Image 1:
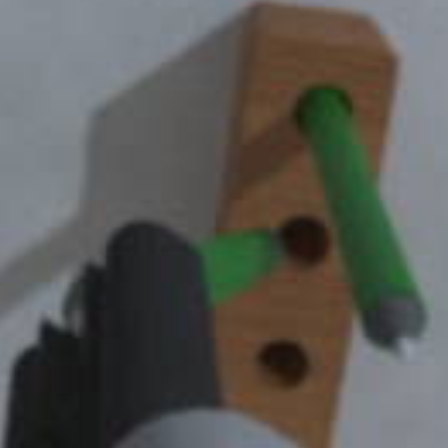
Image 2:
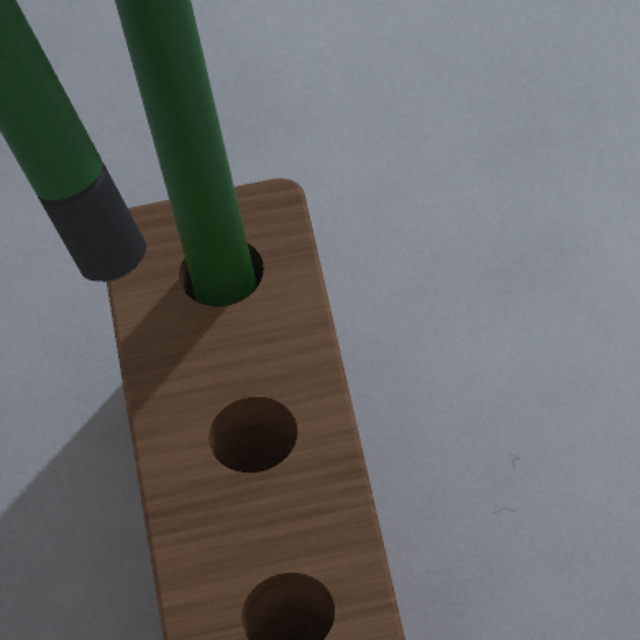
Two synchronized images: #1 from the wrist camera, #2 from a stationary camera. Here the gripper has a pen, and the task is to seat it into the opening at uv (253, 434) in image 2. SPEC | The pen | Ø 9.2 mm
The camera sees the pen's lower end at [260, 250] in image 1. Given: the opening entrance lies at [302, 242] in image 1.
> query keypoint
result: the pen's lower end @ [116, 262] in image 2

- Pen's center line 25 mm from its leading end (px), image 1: [245, 257]
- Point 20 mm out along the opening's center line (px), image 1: [309, 275]
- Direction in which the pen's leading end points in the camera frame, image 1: [0.21, -0.03, 0.98]
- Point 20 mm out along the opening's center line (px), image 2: [232, 356]
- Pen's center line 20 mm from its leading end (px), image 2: [50, 143]
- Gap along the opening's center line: 33 mm
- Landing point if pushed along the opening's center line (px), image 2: [160, 400]
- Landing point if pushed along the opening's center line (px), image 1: [254, 196]
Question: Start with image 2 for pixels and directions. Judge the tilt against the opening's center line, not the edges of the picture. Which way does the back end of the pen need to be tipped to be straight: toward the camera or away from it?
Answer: The back end needs to be tipped toward the camera.
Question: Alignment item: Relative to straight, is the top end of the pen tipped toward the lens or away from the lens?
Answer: The top end is tipped 17° away from the lens.
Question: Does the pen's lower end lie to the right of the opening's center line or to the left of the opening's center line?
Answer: Left
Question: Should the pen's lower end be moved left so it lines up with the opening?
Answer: No
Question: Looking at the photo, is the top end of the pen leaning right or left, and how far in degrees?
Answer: Left, 10°
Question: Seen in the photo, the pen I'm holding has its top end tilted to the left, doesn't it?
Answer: Yes
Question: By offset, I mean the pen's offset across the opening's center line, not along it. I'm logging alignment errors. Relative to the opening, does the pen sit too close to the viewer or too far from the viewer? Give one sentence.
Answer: It sits too far from the viewer.
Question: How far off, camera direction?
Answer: 10 mm too far from the camera.
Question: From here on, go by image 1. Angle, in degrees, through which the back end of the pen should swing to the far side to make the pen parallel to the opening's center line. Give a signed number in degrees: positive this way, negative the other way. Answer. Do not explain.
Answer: 18
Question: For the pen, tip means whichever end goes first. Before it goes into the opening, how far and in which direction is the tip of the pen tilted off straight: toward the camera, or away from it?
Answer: 18° away from the camera
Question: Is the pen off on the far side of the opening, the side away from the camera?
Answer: No
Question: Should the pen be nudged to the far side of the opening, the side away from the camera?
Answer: Yes
